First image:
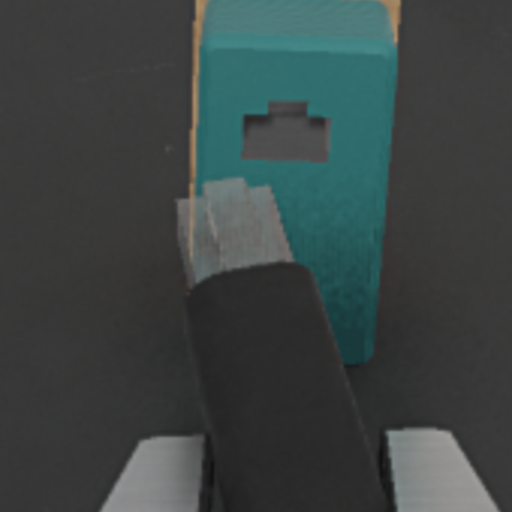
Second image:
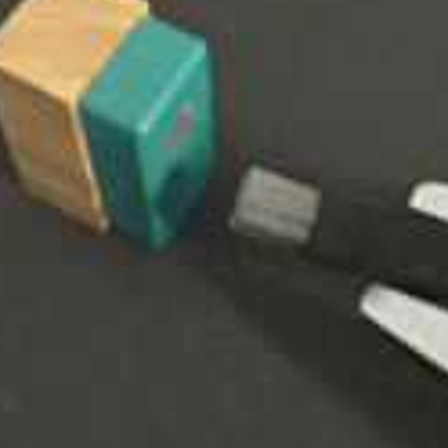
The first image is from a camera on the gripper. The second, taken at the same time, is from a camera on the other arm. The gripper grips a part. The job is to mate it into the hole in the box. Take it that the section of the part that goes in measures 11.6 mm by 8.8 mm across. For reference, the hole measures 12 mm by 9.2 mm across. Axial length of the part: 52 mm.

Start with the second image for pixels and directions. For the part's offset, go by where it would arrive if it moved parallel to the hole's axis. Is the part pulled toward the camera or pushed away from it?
pulled
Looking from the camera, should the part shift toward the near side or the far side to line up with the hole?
Far side
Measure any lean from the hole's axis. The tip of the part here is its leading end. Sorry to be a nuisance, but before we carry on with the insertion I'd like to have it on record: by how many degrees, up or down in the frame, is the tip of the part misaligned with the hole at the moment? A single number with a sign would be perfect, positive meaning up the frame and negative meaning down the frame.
-5°
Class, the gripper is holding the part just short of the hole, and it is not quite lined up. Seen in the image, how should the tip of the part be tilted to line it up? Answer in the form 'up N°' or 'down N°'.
up 5°
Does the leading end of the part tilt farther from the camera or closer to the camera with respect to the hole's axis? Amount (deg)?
21° closer
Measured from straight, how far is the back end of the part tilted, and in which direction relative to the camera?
21°, away from the camera
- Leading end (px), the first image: (223, 209)
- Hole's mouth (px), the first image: (286, 138)
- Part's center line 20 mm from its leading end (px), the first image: (257, 336)
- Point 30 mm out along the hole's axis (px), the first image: (287, 255)
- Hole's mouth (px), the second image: (178, 129)
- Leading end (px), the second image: (240, 197)
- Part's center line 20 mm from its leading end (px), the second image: (331, 229)
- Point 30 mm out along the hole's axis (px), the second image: (304, 188)
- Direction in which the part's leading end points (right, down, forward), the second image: [-0.93, -0.36, -0.07]
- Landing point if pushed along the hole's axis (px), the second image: (159, 158)
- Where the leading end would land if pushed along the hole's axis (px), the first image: (228, 137)
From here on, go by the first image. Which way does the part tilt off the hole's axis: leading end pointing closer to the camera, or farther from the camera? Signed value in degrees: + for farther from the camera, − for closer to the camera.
-17
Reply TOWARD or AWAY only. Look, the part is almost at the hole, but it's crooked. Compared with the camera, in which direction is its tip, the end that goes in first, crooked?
TOWARD
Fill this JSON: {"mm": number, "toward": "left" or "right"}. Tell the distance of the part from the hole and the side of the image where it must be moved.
{"mm": 7.9, "toward": "right"}
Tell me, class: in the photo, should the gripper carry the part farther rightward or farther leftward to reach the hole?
It should carry it farther rightward.
